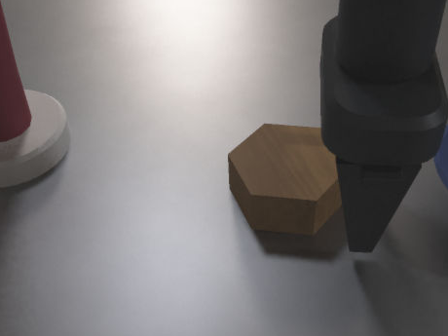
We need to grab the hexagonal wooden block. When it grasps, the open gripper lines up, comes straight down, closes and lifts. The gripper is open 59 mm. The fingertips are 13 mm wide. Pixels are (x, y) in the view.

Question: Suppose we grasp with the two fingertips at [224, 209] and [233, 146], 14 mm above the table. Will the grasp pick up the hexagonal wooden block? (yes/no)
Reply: no
